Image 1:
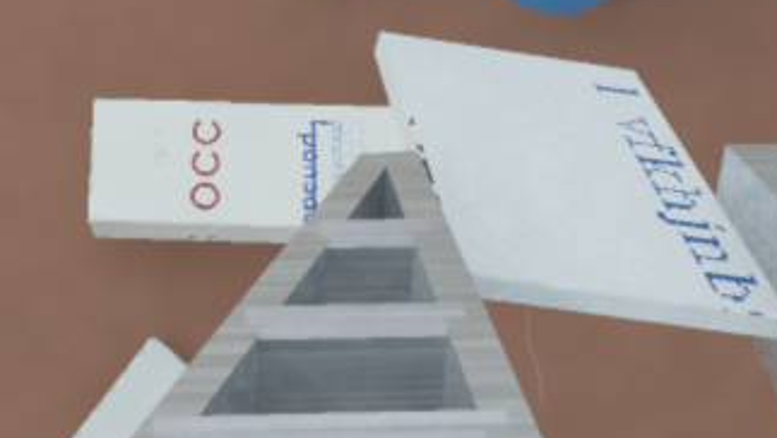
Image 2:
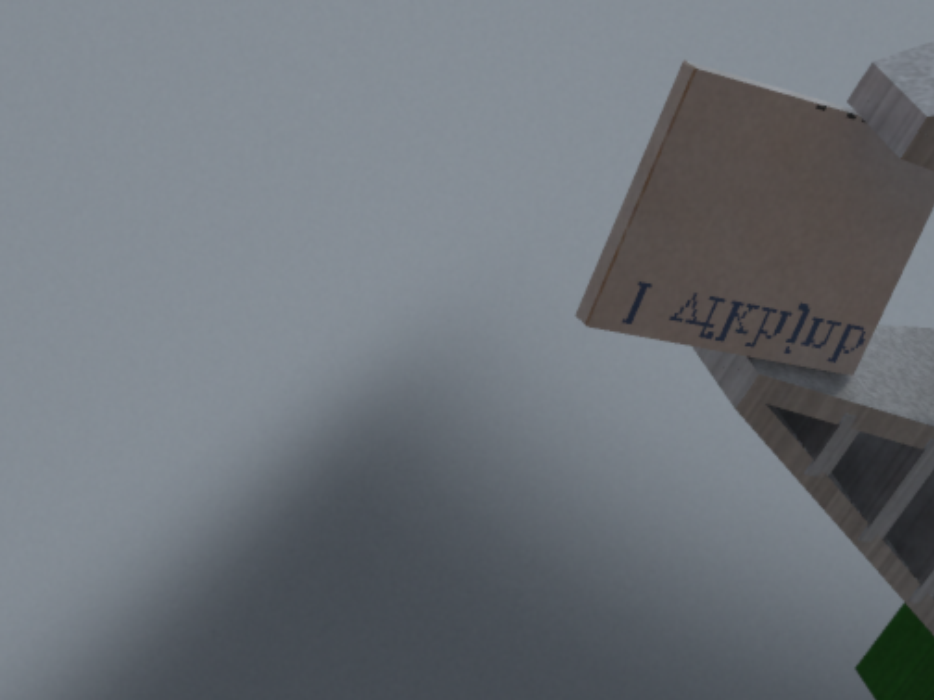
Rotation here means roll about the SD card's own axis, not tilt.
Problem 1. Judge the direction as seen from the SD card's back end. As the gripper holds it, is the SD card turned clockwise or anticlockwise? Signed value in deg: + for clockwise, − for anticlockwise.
11

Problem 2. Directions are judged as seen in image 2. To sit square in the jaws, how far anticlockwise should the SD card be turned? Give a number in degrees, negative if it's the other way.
-11

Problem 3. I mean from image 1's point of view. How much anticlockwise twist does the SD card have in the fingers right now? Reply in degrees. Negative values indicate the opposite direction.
-11
